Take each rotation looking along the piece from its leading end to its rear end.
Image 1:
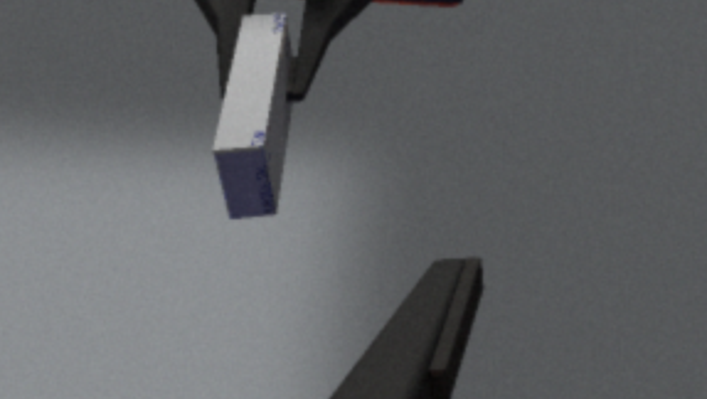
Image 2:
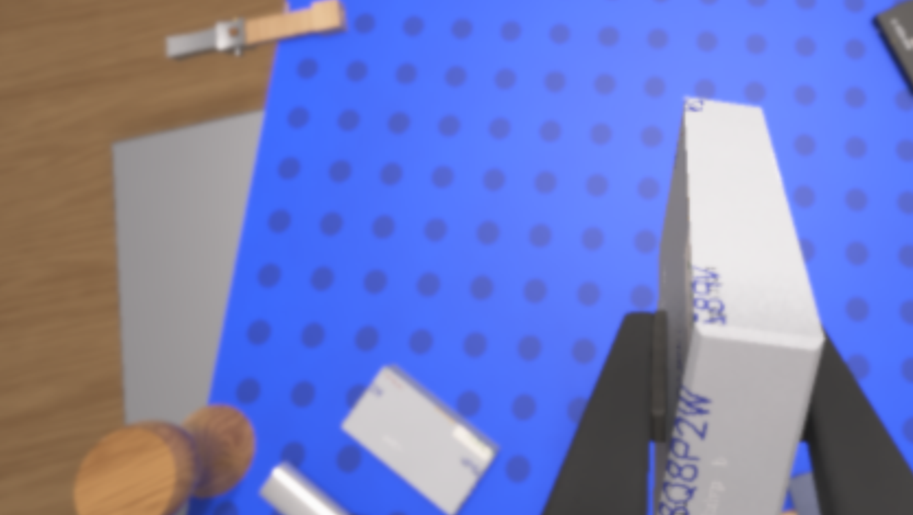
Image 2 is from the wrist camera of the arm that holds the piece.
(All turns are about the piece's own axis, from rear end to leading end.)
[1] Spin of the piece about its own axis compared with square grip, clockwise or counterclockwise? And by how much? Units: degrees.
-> 9° counterclockwise
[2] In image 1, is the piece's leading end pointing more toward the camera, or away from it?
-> toward
